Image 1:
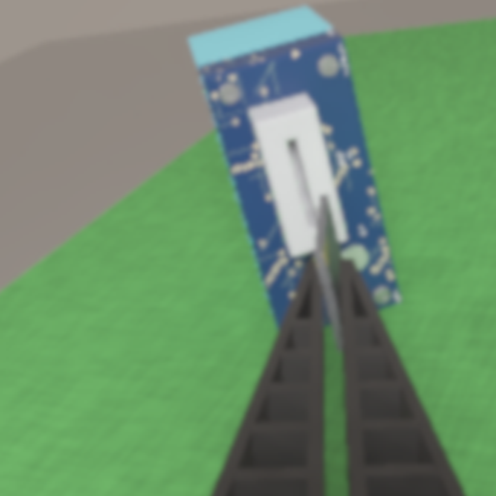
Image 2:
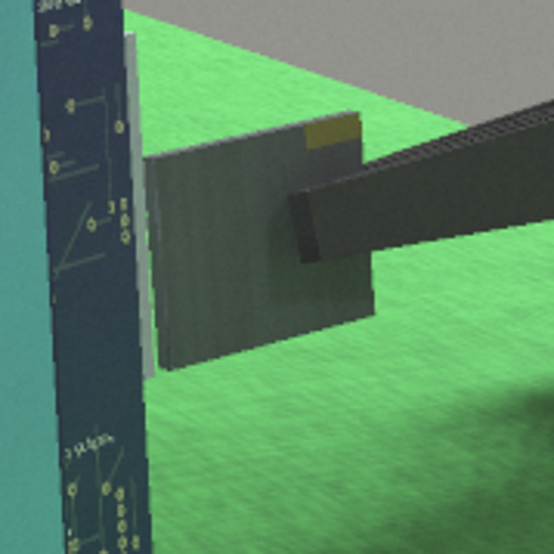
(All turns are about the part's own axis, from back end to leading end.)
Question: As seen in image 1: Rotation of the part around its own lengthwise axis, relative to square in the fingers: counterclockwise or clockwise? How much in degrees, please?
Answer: 10.8 degrees counterclockwise
